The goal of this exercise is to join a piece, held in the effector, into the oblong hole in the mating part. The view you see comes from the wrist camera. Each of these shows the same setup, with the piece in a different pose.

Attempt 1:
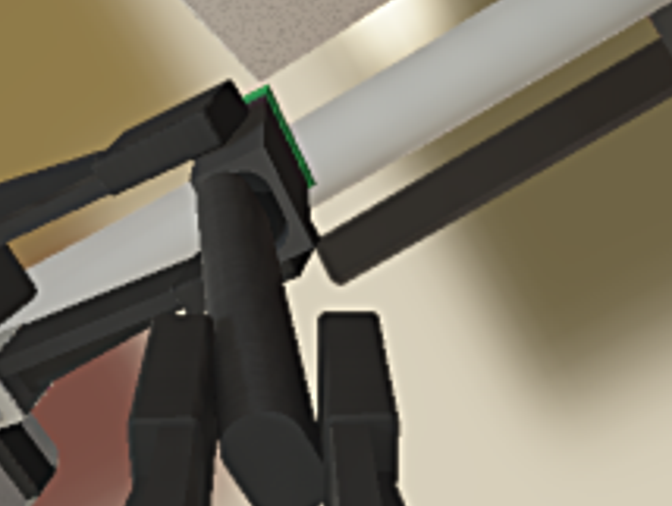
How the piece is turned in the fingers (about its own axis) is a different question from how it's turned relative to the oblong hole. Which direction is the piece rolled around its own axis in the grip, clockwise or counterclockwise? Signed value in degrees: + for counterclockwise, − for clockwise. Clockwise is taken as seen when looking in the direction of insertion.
26
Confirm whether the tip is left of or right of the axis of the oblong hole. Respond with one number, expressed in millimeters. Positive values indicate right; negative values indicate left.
-3.5
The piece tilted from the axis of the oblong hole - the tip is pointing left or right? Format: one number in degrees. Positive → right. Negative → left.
-6

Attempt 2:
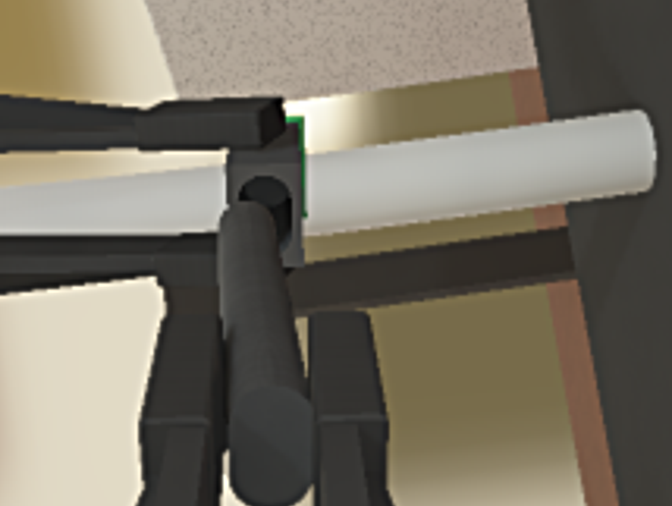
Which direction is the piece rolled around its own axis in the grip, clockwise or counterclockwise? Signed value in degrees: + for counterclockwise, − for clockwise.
-2
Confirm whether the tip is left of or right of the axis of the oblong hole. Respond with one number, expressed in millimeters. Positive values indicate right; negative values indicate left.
-3.4
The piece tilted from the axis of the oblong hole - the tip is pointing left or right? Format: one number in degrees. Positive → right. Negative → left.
-4

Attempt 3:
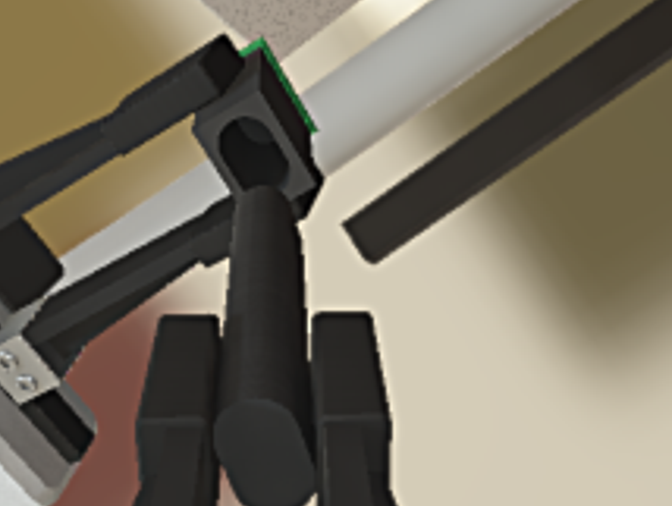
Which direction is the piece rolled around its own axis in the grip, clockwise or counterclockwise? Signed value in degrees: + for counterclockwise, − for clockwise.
18
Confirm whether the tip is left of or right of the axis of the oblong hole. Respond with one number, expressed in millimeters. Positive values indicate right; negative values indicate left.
3.1
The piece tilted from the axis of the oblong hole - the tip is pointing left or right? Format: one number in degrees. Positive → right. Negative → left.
0

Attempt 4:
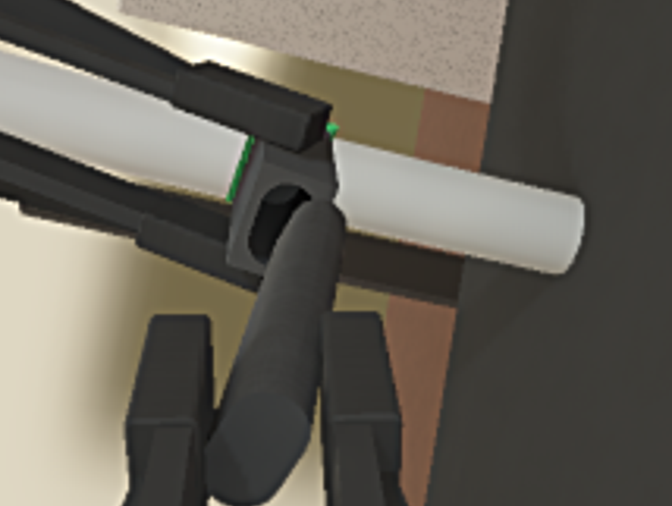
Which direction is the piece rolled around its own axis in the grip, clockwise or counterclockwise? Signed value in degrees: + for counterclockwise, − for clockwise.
-31
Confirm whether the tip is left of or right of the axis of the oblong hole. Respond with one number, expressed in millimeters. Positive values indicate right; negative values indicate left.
5.3
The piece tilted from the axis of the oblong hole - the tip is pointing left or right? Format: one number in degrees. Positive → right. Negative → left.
6

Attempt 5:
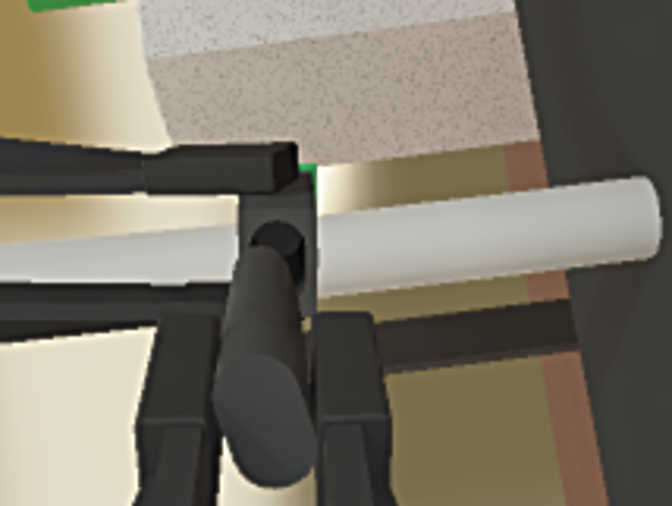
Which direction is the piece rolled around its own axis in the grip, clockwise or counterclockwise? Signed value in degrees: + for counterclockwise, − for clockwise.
18
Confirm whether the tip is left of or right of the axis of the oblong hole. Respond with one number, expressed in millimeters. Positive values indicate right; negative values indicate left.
-2.1
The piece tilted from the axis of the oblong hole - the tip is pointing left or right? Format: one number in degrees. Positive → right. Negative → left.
0

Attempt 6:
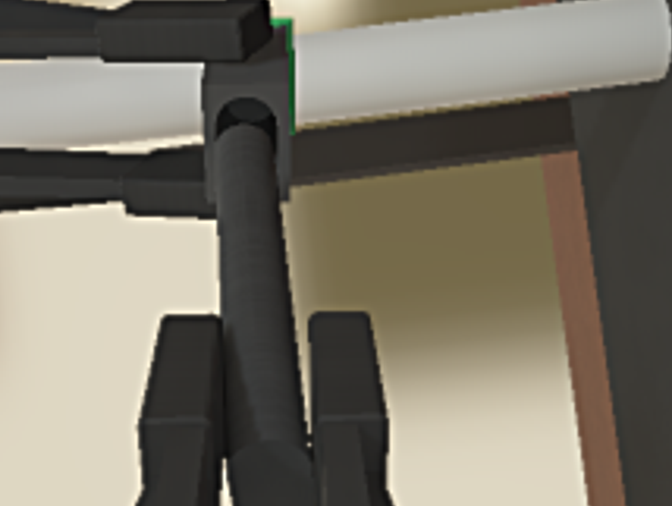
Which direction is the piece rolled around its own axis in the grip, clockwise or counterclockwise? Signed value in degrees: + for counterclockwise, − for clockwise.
6
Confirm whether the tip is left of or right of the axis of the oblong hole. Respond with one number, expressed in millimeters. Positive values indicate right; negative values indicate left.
0.2
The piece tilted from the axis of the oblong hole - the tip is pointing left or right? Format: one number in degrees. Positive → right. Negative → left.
-4

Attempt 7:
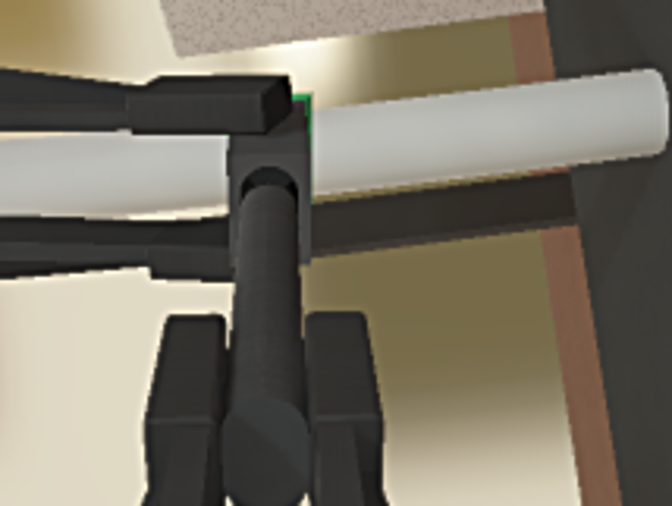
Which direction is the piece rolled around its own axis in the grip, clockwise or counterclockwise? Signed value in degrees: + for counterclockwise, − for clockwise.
0
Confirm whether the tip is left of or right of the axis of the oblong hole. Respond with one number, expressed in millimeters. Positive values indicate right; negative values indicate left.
0.0
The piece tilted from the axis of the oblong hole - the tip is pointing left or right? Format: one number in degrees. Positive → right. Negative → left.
0

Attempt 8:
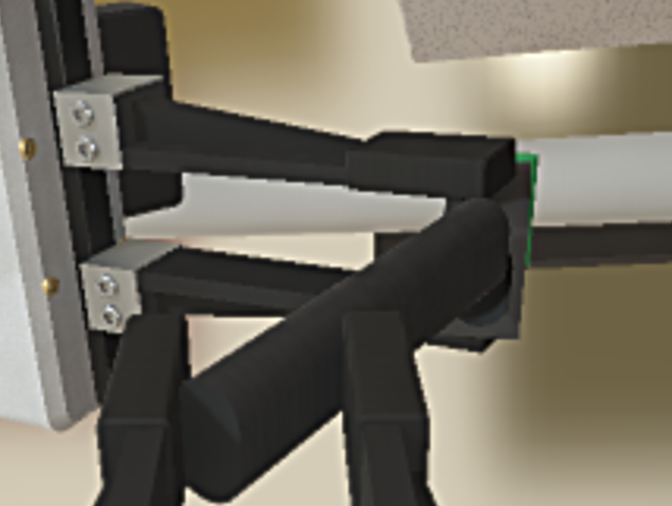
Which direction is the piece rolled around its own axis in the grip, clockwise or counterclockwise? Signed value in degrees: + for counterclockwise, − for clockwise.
0
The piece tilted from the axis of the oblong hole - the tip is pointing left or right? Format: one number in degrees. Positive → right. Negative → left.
22
